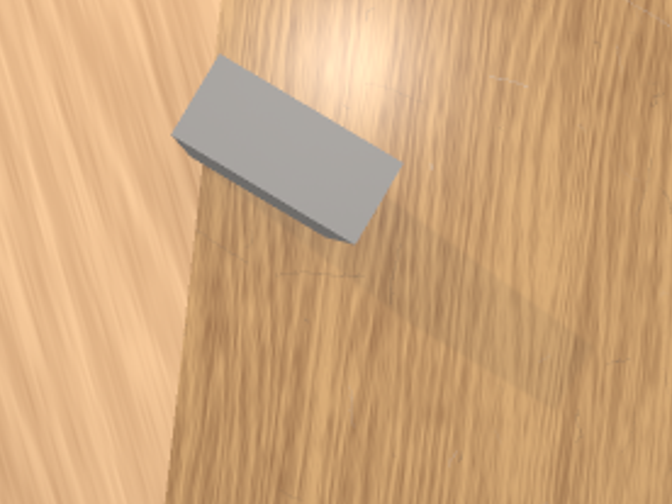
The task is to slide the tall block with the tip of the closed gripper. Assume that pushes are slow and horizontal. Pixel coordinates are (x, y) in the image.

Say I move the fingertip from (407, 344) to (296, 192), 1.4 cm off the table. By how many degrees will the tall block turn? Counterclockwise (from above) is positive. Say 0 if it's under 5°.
0
